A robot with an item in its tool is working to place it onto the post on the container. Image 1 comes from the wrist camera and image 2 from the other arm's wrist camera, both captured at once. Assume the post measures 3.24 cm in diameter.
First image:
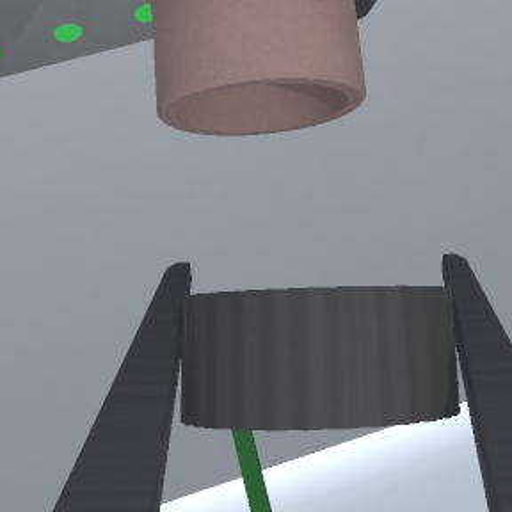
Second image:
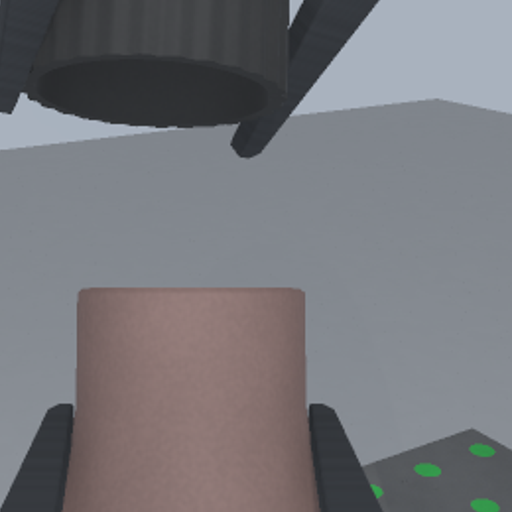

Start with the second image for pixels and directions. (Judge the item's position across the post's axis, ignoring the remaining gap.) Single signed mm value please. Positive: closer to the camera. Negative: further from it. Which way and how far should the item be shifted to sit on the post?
-1
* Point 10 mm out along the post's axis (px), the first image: (268, 173)
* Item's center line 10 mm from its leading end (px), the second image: (156, 30)
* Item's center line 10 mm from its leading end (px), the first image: (319, 365)
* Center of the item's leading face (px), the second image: (152, 95)
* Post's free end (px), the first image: (263, 109)
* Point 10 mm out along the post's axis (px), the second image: (191, 218)
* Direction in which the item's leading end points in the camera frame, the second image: [-0.04, 0.98, -0.21]
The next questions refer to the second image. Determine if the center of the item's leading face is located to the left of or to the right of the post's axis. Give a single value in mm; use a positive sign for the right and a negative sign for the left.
-6
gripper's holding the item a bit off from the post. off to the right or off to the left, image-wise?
to the left
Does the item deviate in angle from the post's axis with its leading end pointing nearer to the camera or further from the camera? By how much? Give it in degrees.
4.4° nearer
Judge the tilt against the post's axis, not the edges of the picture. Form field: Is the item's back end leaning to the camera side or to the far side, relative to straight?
The back end leans 4.4° to the far side.
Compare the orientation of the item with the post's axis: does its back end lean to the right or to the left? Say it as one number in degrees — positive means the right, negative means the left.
+2.5
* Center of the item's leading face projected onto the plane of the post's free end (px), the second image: (151, 288)
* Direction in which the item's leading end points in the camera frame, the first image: [-0.03, -0.95, 0.32]
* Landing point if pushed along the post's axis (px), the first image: (298, 109)
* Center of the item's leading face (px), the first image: (317, 292)
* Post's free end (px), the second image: (191, 288)
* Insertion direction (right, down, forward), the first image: [-0.11, -0.93, 0.35]
